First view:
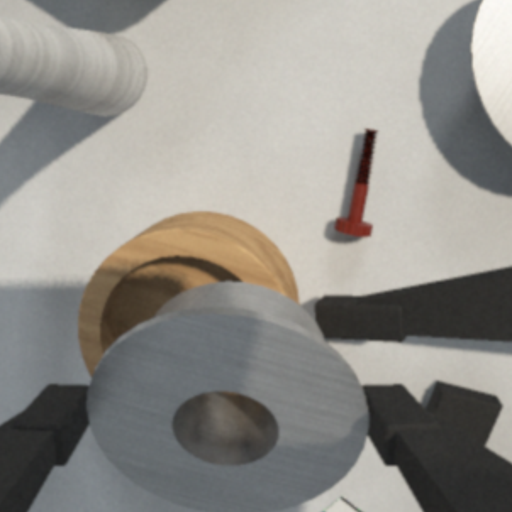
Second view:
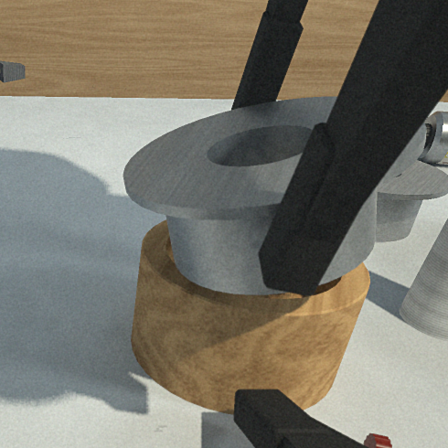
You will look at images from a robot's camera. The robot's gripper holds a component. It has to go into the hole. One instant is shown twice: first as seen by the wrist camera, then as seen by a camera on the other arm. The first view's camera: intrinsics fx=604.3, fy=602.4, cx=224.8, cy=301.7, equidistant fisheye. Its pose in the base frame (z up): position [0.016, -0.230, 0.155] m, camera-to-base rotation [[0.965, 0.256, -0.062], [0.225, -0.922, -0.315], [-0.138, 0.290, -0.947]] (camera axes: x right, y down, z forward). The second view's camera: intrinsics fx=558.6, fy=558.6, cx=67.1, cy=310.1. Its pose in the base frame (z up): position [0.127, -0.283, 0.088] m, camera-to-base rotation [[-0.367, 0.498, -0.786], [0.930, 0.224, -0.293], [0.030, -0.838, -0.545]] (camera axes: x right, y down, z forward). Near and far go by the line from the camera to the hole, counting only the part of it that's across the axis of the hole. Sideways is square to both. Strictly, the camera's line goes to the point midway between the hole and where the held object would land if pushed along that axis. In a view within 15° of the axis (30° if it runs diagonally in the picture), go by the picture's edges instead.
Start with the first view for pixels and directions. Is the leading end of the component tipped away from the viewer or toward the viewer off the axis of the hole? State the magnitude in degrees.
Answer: 14° toward
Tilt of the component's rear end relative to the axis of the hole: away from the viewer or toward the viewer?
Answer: away
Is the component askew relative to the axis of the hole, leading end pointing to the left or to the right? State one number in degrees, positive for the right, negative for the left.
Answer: -8
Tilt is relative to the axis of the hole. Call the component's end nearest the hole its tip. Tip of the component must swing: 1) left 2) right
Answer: 2
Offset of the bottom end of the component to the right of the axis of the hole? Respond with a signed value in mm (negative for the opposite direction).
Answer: 12
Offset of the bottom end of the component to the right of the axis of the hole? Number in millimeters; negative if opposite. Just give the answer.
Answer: 12
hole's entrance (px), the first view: [183, 341]
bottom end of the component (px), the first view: [234, 360]
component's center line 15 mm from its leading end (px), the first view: [228, 408]
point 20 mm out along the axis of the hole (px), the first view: [162, 376]
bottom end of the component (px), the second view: [268, 242]
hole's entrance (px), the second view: [251, 253]
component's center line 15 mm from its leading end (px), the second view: [262, 174]
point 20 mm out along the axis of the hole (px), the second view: [270, 171]
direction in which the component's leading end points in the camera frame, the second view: [0.26, 0.81, 0.52]
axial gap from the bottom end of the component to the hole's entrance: 9 mm
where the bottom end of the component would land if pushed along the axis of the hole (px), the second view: [258, 280]
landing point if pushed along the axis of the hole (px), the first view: [239, 344]
